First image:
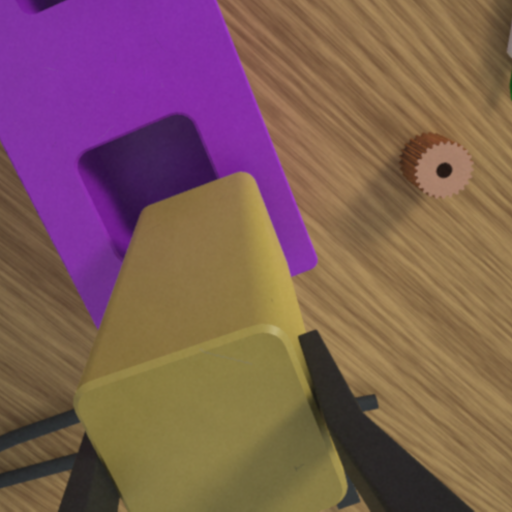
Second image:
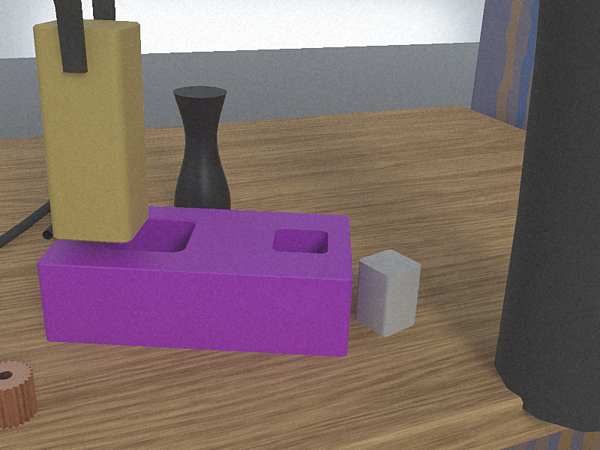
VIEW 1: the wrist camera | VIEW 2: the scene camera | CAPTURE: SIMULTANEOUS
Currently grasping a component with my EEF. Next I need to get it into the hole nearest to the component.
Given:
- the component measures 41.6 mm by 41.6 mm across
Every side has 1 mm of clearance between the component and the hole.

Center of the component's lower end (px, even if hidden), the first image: (214, 242)
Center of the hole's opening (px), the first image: (154, 191)
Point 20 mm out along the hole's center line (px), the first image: (151, 207)
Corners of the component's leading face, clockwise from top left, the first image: (139, 211), (248, 170), (287, 272), (183, 309)
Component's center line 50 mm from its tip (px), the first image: (213, 309)
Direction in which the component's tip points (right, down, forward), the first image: [0.03, -0.30, 0.95]
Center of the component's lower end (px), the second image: (103, 227)
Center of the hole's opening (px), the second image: (151, 233)
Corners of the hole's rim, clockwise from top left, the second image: (123, 216), (196, 220), (182, 251), (101, 247)
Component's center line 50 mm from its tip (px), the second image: (96, 137)
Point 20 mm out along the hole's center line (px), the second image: (149, 200)
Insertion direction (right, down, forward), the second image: [-0.03, 0.92, 0.40]
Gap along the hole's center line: 7.8 mm
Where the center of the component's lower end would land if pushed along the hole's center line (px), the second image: (104, 240)
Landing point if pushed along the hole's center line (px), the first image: (213, 234)
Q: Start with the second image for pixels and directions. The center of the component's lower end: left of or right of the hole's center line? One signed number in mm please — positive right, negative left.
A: -25.7
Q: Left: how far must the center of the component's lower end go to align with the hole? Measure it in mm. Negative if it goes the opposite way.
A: -25.7
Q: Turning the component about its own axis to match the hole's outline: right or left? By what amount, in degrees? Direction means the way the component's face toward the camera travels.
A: Right, 1 deg
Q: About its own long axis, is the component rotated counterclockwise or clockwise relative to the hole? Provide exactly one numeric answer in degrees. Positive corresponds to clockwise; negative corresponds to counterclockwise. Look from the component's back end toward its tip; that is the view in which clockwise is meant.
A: 1
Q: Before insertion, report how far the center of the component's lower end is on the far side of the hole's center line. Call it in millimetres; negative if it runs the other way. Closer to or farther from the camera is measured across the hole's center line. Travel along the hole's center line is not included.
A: -5.6
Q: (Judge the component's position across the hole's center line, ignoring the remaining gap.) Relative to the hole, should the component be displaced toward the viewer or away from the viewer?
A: Away from the viewer
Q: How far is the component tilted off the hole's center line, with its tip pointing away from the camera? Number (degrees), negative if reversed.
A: -2
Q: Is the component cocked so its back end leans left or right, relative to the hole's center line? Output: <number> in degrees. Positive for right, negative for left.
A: 1
